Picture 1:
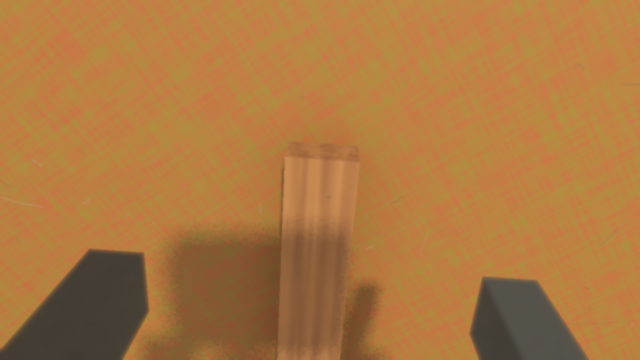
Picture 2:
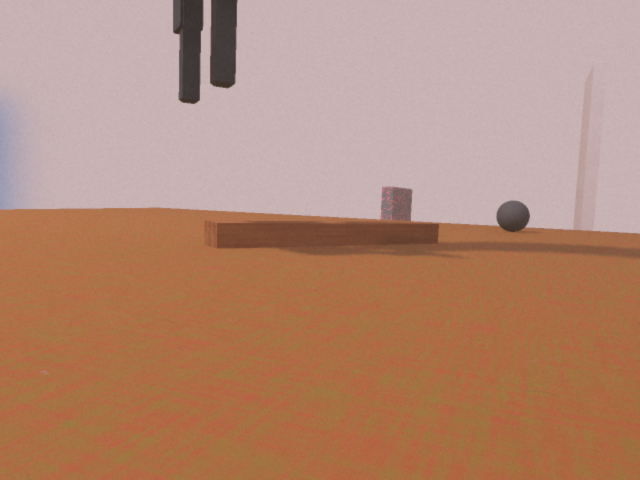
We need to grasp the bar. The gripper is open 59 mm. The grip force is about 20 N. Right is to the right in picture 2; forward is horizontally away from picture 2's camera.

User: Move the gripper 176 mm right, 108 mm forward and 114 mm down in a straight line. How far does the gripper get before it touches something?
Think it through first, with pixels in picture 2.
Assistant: Path of the gripper's tip: (204, 95) to (429, 258)
Height above the table: 99 mm to -15 mm
After 206 mm, a finger hits the table at (381, 239).
Answer: About 206 mm
